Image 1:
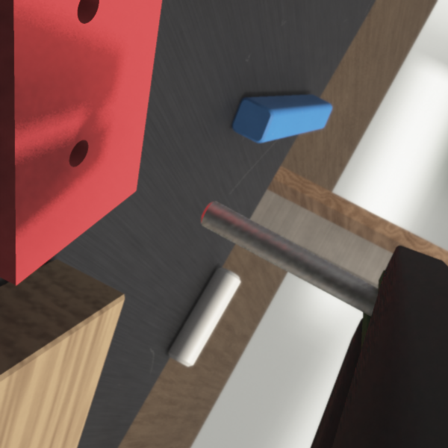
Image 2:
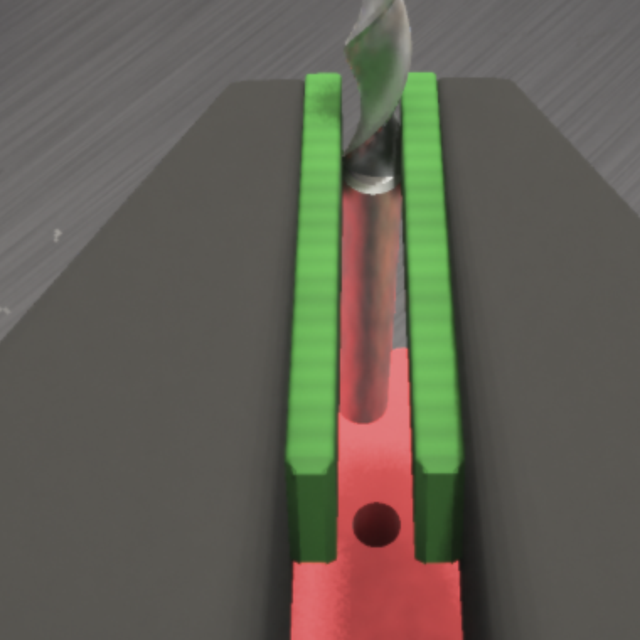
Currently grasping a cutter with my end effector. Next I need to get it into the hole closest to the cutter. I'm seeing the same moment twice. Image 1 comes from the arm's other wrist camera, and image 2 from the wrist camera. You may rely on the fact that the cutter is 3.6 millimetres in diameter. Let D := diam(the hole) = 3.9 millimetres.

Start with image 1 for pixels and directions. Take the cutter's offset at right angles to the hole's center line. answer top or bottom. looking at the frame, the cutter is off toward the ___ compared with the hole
top
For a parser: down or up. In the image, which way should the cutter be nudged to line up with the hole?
down
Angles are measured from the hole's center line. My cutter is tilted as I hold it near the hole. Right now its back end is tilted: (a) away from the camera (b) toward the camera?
a
